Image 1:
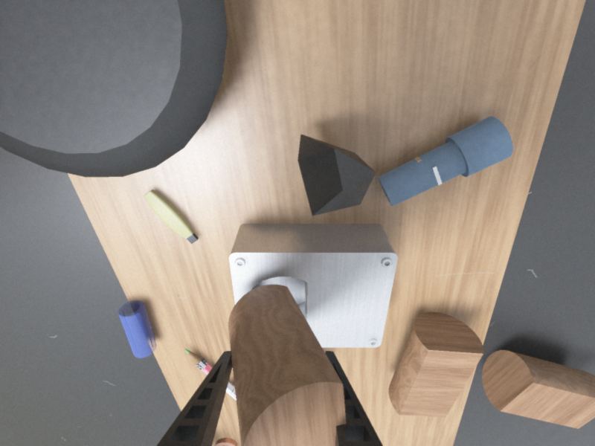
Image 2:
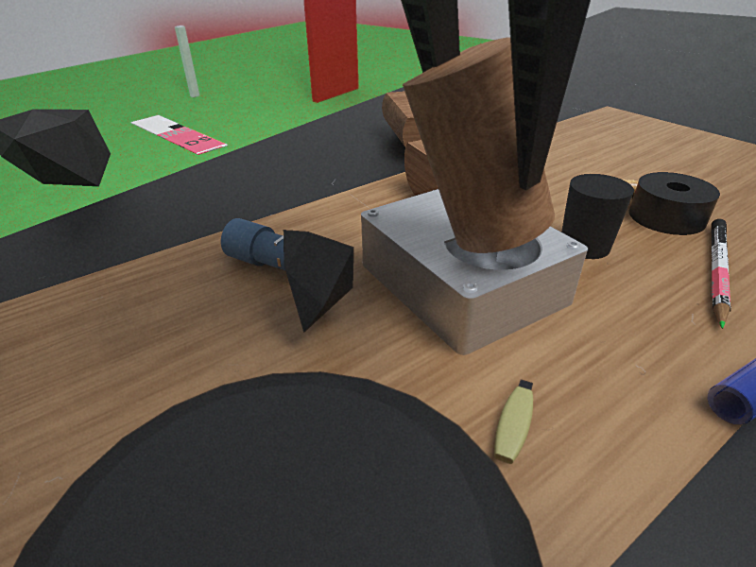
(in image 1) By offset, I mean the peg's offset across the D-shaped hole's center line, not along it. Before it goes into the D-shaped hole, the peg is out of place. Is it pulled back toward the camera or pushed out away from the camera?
Pulled back

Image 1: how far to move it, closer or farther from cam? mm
farther, 1.6 mm

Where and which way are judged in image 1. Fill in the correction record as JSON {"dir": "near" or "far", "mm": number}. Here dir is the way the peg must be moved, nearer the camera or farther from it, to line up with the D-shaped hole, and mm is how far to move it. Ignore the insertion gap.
{"dir": "far", "mm": 1.6}

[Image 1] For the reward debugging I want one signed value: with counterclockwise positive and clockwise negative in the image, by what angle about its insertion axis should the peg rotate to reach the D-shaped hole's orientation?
-4°

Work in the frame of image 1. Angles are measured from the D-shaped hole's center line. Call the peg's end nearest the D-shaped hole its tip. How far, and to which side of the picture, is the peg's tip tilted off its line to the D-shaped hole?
14° to the left

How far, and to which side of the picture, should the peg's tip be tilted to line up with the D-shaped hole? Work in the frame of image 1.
14° to the right

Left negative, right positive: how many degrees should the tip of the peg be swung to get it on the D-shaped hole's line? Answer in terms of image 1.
14°

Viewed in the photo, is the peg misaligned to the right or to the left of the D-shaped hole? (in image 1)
Left

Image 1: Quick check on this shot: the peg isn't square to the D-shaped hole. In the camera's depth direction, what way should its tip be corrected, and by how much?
Toward the camera, 16°

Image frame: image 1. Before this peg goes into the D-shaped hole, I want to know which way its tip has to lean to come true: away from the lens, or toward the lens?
Toward the lens
